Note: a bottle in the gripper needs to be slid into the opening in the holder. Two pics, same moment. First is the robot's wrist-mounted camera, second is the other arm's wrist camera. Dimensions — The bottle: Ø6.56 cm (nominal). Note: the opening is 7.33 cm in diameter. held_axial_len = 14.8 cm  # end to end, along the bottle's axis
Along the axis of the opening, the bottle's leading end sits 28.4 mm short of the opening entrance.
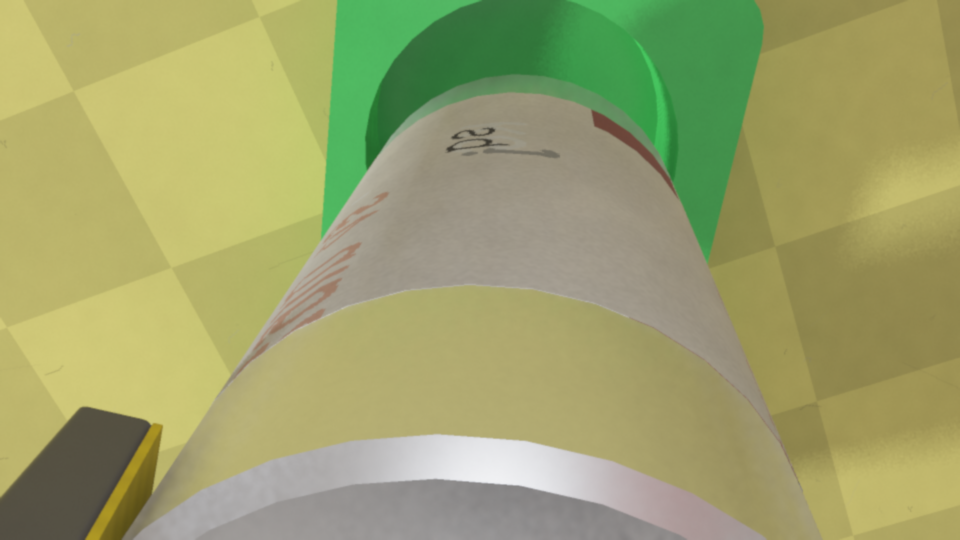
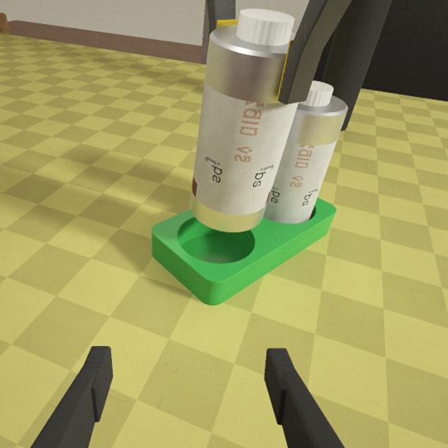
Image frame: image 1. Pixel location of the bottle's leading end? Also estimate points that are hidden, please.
[518, 230]

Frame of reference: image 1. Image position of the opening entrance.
[521, 156]

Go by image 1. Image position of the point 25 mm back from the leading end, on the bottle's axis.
[514, 274]

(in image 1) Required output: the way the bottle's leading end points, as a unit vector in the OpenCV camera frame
[0.07, -0.37, 0.93]

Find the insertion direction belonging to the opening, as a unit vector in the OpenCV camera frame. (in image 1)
[0.00, -0.40, 0.92]

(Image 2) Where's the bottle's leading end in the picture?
[226, 209]

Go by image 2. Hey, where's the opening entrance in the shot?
[216, 236]

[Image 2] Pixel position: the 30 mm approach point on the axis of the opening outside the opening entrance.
[219, 210]

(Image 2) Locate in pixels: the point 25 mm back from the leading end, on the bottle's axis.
[231, 186]

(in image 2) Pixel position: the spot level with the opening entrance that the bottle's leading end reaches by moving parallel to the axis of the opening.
[222, 234]

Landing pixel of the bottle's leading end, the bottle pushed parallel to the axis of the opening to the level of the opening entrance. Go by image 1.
[514, 186]

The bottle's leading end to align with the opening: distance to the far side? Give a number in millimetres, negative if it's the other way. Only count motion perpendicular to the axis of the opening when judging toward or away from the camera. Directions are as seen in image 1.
-7

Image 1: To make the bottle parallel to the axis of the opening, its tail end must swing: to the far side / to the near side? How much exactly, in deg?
Far side, 2 degrees

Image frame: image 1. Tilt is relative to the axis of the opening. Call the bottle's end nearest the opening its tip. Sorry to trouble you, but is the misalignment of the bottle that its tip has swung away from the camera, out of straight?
Yes

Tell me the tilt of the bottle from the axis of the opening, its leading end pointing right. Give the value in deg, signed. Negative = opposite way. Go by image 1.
4

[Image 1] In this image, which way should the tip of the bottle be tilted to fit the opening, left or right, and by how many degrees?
Left, 4 degrees
